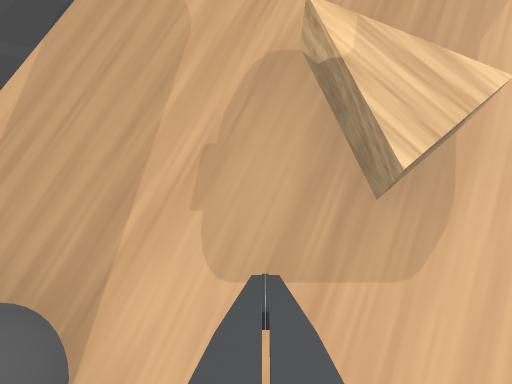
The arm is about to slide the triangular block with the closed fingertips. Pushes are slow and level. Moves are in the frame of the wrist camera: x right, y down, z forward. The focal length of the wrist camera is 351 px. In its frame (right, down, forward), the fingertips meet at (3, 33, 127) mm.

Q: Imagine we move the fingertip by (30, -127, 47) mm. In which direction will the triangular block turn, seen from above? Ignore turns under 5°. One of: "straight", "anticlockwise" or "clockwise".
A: clockwise

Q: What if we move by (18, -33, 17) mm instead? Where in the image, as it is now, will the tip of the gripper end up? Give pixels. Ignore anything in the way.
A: (306, 191)

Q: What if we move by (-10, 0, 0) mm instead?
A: (237, 282)
